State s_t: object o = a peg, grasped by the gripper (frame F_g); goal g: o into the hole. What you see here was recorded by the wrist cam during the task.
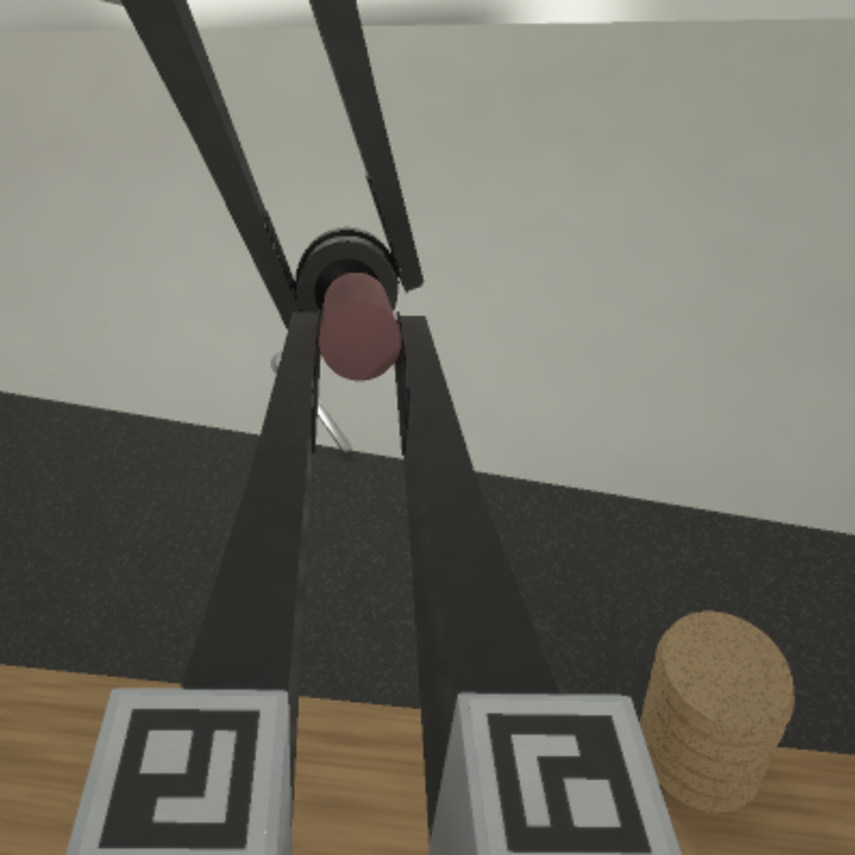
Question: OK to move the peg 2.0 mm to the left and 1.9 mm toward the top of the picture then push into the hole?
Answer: Yes. It's already straight, so go ahead.
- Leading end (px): x=356, y=304
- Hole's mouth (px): x=347, y=292
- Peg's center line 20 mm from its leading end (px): x=357, y=319
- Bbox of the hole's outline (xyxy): [314, 258, 380, 324]
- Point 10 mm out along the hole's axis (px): x=347, y=298
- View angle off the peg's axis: 10°
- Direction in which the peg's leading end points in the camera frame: [-0.02, -0.23, 0.97]

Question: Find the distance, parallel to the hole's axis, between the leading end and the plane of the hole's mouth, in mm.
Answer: Unclear from nearly end-on: probably 0 to 19 mm. A side view would settle it.
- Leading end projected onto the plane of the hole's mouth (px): x=355, y=299
